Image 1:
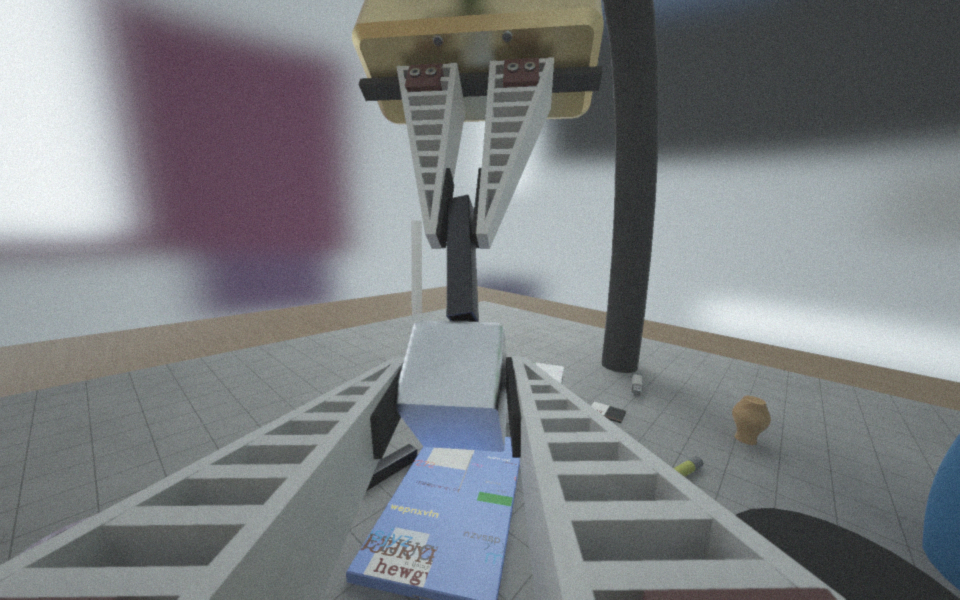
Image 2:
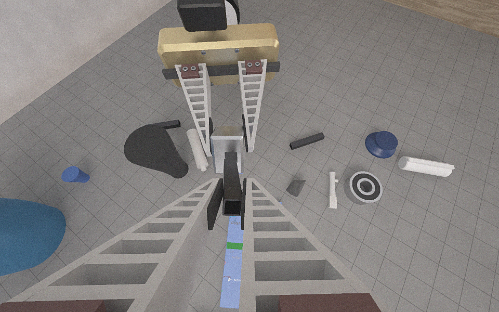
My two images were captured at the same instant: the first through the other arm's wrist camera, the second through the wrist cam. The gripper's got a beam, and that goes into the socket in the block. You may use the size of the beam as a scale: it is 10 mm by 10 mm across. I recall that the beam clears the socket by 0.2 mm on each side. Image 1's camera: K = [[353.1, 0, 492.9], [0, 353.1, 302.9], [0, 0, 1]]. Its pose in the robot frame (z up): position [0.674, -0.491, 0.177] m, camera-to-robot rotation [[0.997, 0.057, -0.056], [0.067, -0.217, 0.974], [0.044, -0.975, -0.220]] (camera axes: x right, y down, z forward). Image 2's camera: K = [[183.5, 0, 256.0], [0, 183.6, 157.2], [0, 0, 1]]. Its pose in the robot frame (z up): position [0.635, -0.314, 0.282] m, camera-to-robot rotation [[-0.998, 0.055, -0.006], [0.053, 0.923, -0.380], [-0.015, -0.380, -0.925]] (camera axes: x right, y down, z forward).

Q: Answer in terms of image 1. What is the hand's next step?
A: Swing the beam's rear end 9° right and 6° away from the camera, pivoting on its tip. Roll it 8° counterclockwise, as seen from its rear end. Then guide it straight in.
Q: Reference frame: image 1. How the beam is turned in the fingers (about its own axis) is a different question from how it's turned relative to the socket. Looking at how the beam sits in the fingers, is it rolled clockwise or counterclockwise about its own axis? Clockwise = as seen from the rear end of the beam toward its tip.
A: clockwise
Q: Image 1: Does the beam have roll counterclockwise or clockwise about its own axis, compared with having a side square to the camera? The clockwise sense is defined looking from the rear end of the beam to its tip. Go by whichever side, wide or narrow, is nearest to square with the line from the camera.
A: clockwise
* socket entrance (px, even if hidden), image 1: (458, 349)
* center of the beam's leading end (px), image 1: (463, 319)
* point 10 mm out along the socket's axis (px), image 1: (462, 325)
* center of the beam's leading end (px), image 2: (229, 164)
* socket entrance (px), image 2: (231, 157)
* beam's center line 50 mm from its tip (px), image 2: (232, 198)
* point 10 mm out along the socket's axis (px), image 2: (229, 163)
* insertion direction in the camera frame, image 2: [-0.03, -0.47, 0.88]
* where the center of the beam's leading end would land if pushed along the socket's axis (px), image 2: (231, 157)
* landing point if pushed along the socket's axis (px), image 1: (458, 349)
